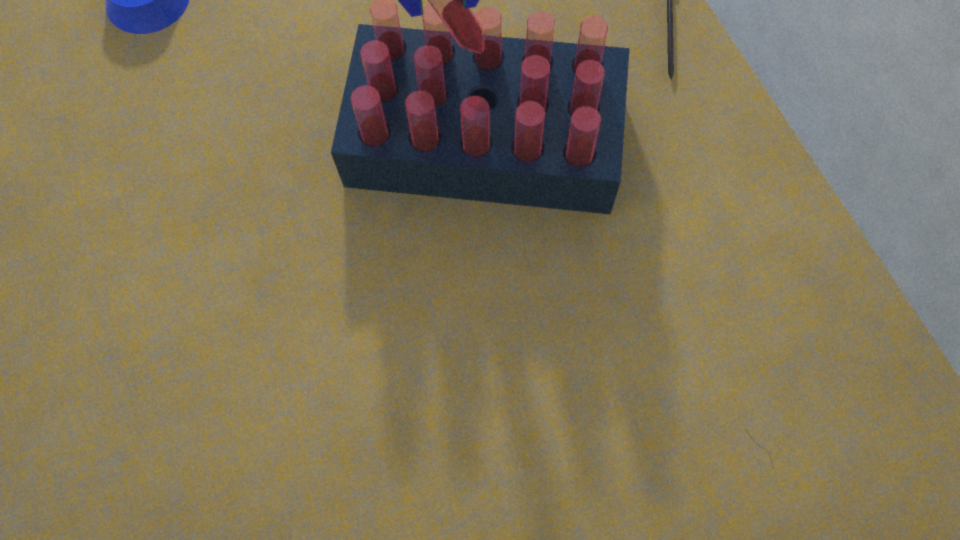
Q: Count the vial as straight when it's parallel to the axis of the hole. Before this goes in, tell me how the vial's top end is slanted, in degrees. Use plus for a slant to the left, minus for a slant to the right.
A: +20.3°
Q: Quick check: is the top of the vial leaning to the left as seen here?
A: Yes.
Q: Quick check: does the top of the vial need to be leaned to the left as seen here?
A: No.
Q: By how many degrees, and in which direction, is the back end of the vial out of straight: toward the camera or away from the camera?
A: 2.5°, toward the camera
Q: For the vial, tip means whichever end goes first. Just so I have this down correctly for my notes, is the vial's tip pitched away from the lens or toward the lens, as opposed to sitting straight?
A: Away
